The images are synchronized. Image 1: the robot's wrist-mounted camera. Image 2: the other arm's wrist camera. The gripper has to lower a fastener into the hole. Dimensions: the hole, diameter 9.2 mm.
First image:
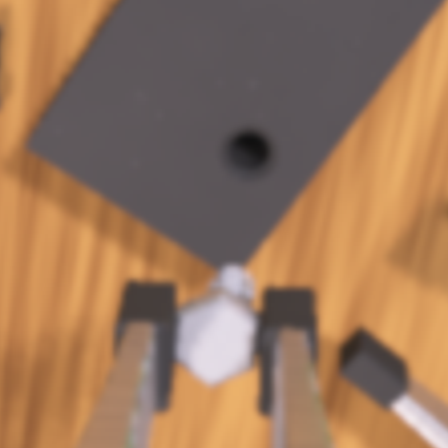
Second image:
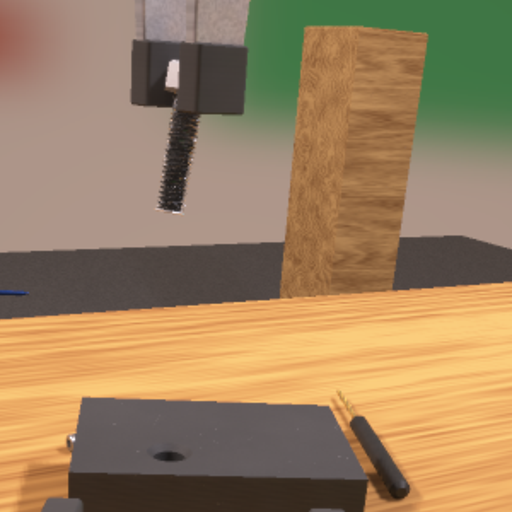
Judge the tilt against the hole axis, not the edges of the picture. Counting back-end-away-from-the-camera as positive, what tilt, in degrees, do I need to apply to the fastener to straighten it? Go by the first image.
11 degrees
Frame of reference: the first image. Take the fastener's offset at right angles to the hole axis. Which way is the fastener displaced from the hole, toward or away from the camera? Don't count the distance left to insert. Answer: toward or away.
away
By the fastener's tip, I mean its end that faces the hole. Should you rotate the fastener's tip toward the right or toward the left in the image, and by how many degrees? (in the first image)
Toward the left, 3°
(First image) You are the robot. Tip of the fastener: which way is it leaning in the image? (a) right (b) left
a
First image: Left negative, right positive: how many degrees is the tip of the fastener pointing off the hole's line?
3°
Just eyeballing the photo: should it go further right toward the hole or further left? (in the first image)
It should go further right.
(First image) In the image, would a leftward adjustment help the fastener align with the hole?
No
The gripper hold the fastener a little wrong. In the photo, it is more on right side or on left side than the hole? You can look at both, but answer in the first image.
Left side
